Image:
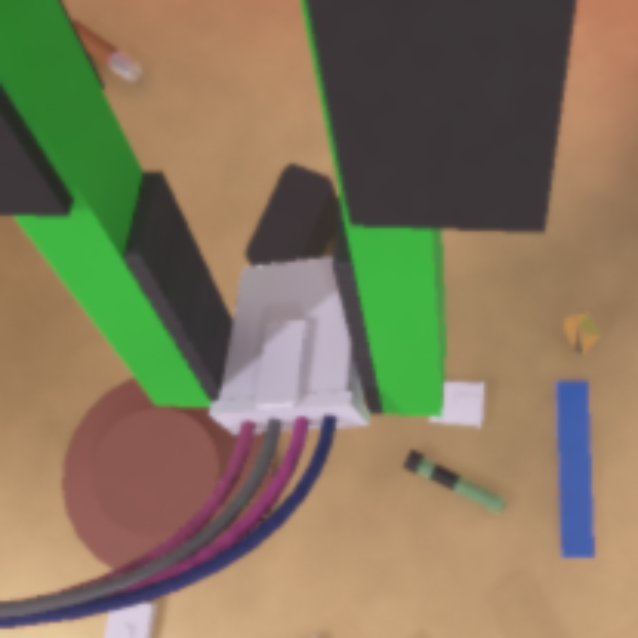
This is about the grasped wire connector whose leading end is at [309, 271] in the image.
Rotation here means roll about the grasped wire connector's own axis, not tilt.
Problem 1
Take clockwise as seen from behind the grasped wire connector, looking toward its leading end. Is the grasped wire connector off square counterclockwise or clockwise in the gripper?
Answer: counterclockwise
